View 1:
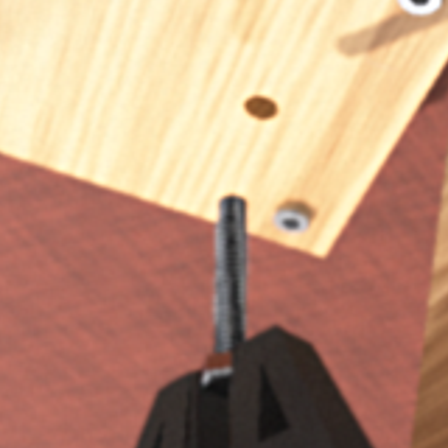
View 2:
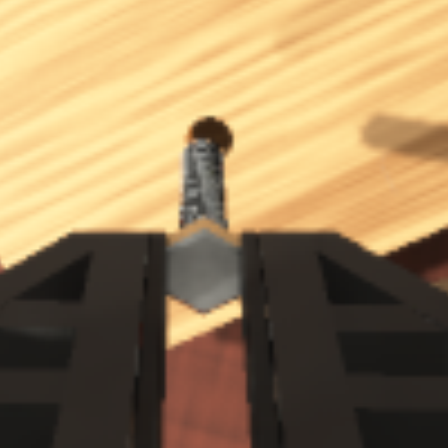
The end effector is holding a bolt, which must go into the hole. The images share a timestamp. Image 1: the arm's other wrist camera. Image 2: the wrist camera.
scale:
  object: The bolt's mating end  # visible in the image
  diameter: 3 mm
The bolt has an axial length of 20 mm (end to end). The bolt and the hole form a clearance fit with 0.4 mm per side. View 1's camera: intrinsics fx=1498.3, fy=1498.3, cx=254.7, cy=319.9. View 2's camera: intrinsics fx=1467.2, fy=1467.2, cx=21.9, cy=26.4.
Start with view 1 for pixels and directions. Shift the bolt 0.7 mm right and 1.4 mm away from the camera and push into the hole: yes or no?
No. Swing the bolt's rear end 9° left, pivoting on its tip. Then make that move, and guide it straight in.
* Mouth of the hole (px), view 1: (261, 107)
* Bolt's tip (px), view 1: (232, 202)
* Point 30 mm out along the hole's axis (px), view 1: (205, 356)
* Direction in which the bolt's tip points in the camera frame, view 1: [0.01, -0.84, 0.54]
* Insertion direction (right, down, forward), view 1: [0.17, -0.82, 0.55]
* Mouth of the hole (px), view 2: (209, 140)
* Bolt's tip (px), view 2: (202, 157)
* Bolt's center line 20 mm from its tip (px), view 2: (204, 274)
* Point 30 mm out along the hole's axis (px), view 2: (163, 237)
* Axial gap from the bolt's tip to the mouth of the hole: 13.5 mm
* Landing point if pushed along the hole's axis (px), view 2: (218, 123)
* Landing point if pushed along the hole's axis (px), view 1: (256, 97)
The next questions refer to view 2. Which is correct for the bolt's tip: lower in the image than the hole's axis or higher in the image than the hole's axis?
Higher
